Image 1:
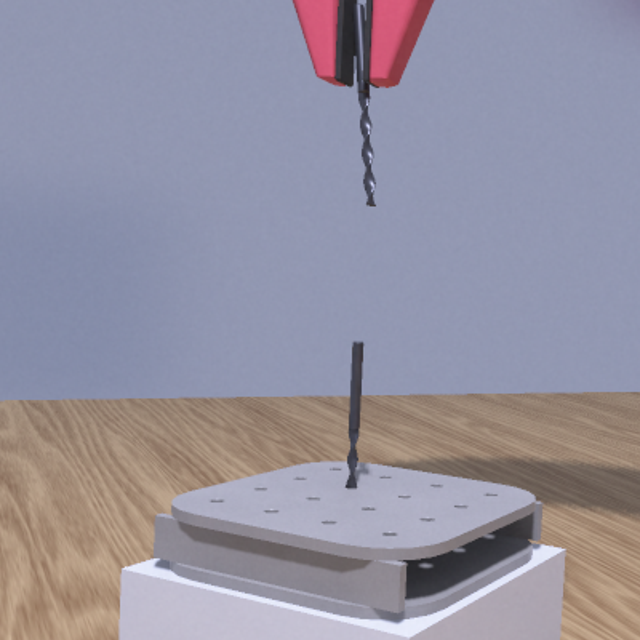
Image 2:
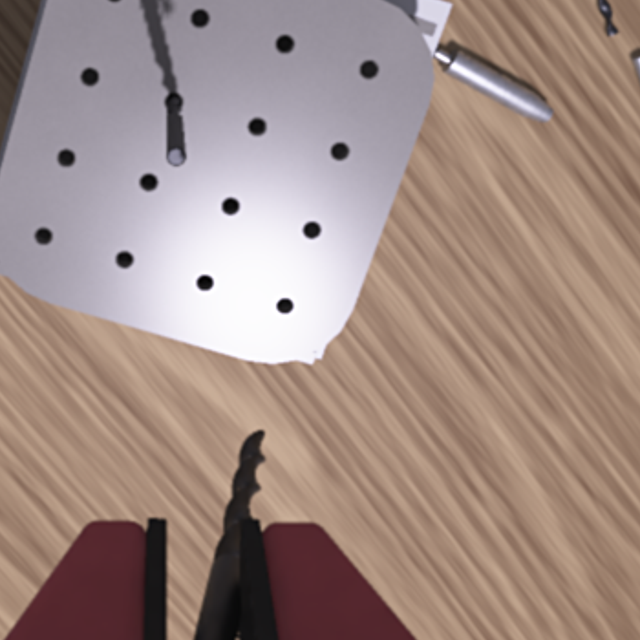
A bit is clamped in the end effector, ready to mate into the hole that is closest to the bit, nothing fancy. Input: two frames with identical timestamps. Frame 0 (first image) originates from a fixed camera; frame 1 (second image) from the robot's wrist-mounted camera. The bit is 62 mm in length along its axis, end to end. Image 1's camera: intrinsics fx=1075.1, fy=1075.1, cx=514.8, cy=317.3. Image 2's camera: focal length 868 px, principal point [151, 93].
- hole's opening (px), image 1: [368, 508]
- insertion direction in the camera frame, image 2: [0.02, -0.20, 0.98]
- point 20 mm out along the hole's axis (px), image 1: [372, 441]
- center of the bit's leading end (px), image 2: [255, 440]
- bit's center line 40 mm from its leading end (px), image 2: [221, 606]
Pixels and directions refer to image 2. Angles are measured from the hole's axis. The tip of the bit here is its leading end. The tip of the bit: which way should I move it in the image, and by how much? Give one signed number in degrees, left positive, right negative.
7.4°
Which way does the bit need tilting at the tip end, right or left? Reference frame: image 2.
Left
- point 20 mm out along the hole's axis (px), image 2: [237, 237]
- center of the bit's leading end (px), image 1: [371, 205]
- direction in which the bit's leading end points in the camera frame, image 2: [0.19, 0.03, 0.98]
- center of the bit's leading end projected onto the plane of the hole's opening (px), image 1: [356, 509]
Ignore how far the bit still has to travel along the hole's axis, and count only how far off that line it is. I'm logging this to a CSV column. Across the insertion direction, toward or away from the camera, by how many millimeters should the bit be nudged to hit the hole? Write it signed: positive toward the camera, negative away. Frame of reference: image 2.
1.9
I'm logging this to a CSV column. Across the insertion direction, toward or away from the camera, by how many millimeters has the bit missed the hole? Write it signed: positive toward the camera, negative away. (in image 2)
-1.9
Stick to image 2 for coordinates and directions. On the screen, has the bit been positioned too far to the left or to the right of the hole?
It has been positioned too far to the left.
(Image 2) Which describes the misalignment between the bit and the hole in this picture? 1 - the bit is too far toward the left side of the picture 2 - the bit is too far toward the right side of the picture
1
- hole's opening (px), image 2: [230, 206]
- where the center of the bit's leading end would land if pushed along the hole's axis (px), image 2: [217, 216]
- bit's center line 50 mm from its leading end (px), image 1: [360, 42]
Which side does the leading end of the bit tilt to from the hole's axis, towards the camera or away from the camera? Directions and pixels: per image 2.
away
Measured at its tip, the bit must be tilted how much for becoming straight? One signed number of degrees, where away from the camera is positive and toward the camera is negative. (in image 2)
-14.7°
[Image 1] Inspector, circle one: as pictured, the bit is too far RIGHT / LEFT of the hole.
Left
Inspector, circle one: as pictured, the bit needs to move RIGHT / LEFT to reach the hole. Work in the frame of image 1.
Right
